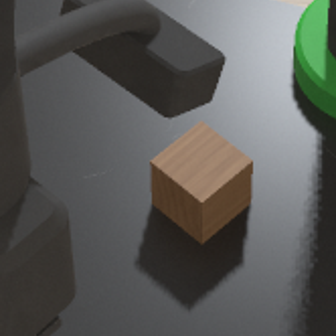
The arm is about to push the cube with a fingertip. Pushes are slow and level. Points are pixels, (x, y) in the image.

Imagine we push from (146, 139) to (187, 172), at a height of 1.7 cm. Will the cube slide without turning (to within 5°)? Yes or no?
Yes
